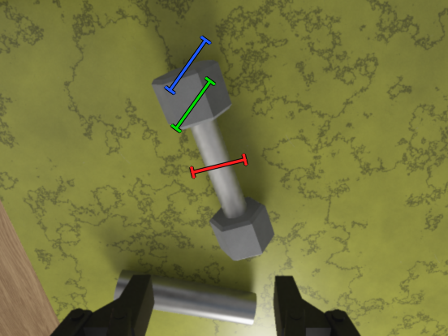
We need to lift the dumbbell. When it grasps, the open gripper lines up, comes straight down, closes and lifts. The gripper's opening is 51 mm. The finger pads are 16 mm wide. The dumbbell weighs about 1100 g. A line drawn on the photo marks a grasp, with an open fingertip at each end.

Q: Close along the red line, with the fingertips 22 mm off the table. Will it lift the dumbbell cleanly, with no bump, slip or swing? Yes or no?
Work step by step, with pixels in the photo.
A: Open fingertips: (192, 172) and (244, 159)
Way in: clear.
The fingers overlap it by 15 mm from their tips.
Width at the pads: 24 mm
Once gripped, the pads press on it head-on.
Weight: about 1100 g
Center of mass: (219, 167), 1 mm horizontally from the middle of where it's gripped
The pads can hold that.
Answer: Yes
